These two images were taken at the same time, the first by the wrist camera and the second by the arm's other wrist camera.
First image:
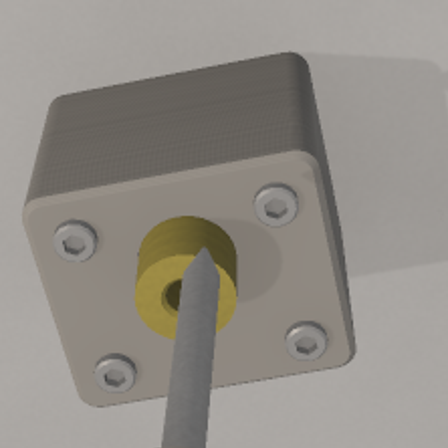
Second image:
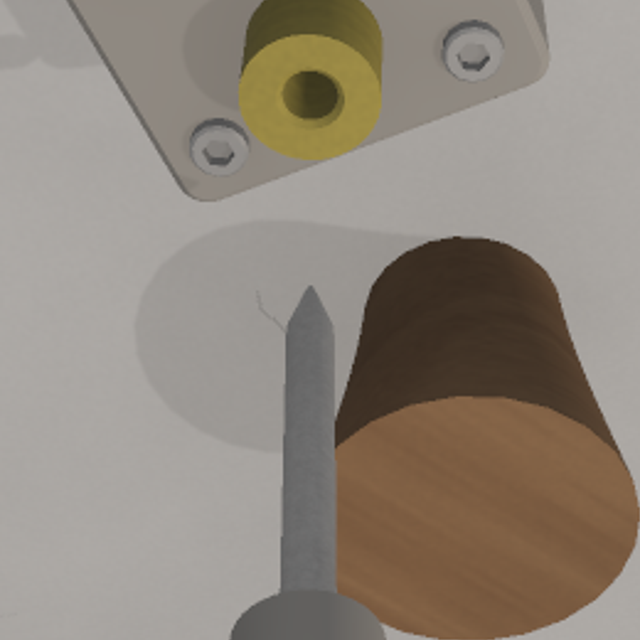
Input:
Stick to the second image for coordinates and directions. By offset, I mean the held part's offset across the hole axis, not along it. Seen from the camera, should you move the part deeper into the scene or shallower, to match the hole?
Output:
Shallower
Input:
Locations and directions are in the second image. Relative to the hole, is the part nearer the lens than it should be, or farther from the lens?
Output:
Farther
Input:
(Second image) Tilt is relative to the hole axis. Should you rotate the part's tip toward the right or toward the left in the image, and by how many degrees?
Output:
Toward the right, 2°
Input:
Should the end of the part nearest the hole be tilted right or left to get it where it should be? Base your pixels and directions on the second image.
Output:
right
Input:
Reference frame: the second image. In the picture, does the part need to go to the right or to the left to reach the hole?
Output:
It needs to go to the left.
